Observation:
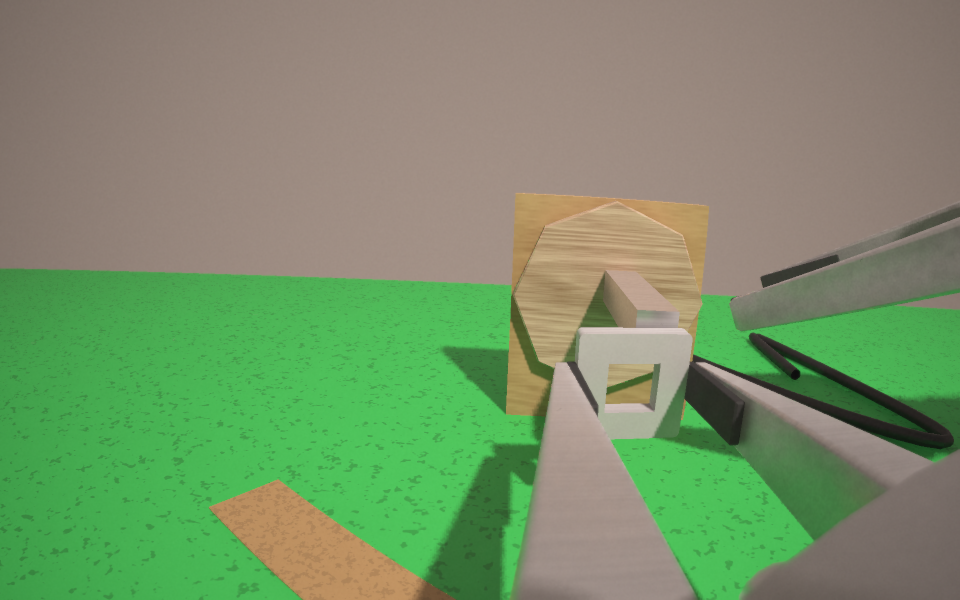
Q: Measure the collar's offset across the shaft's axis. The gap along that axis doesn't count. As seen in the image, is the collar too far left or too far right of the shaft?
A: Too far left
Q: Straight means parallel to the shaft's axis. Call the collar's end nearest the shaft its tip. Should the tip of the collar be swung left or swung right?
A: It should be swung right.
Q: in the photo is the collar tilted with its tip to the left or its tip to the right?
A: left
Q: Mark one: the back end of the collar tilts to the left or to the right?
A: right
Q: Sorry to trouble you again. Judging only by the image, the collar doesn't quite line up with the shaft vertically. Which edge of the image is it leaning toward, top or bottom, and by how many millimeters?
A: Bottom, 13.2 mm
